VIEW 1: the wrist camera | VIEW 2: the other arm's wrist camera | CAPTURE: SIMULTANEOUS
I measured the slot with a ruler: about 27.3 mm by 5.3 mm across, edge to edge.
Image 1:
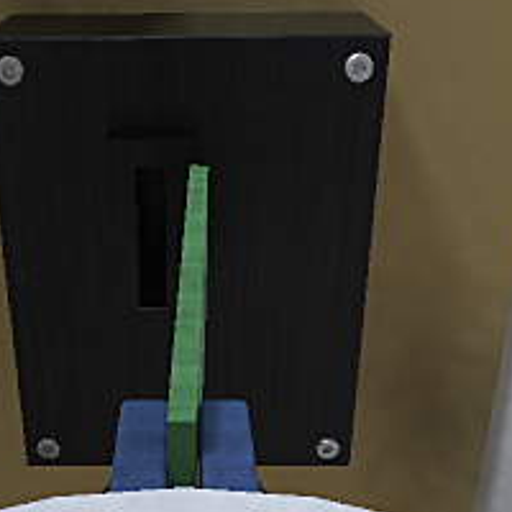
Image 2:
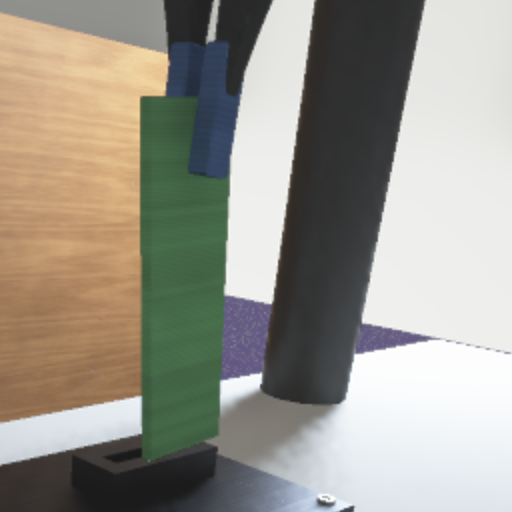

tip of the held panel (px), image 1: [198, 231]
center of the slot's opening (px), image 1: [151, 240]
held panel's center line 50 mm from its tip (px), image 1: [189, 380]
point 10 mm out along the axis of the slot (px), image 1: [149, 259]
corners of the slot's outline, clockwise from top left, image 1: [134, 169], [164, 168], [167, 307], [140, 307]
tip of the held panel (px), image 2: [181, 446]
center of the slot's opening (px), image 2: [147, 450]
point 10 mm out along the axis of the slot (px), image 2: [151, 413]
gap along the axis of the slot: 3.2 mm
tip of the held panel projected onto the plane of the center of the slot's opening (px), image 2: [180, 458]
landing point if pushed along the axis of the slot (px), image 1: [198, 225]
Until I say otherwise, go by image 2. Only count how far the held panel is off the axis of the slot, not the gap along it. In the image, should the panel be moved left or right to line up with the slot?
Left
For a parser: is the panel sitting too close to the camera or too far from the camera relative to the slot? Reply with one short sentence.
It is too close to the camera.
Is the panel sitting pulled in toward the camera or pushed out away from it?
Pulled in toward the camera, 3.9 mm.
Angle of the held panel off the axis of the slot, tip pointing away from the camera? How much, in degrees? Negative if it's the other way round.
3.0
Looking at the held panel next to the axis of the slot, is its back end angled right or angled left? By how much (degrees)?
left, 4.6 degrees
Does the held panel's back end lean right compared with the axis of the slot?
no
